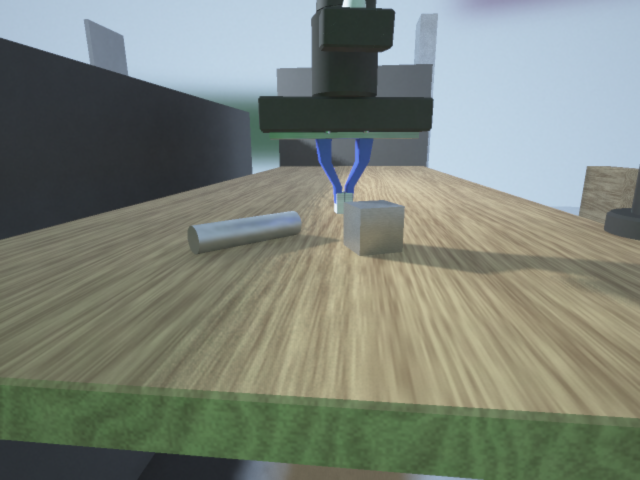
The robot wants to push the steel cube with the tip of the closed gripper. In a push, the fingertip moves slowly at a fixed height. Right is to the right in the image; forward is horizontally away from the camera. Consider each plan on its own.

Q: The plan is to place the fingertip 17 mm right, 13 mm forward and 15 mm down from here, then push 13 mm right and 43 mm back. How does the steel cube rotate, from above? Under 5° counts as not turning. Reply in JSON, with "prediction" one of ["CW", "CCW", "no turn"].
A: {"prediction": "CW"}

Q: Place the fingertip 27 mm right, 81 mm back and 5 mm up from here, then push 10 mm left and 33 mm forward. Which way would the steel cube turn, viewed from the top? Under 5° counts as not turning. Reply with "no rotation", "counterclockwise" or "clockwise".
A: clockwise

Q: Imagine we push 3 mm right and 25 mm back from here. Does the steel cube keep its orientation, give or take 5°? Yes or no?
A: No

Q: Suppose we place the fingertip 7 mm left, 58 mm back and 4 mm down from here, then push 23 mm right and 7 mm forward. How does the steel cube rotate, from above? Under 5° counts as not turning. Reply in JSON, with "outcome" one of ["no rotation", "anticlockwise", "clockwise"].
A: {"outcome": "anticlockwise"}

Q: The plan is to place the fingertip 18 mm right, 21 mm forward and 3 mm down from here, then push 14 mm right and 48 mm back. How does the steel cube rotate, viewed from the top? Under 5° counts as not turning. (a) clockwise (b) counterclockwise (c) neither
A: a

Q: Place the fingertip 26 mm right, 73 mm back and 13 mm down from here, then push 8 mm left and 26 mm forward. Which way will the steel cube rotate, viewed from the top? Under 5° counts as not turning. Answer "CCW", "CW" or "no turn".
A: CW

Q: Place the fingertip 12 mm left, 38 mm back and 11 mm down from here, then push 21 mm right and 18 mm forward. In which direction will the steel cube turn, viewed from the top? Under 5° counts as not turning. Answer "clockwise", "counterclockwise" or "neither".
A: clockwise

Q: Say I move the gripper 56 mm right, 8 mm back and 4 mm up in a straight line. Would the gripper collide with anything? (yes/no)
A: yes

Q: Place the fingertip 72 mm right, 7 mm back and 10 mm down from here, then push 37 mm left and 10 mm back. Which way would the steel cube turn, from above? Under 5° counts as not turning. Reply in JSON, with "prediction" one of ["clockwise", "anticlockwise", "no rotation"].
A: {"prediction": "anticlockwise"}

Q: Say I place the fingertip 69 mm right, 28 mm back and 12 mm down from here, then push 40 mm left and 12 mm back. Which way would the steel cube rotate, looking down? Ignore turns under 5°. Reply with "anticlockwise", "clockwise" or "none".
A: clockwise

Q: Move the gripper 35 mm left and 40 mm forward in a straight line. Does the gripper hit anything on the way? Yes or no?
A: No
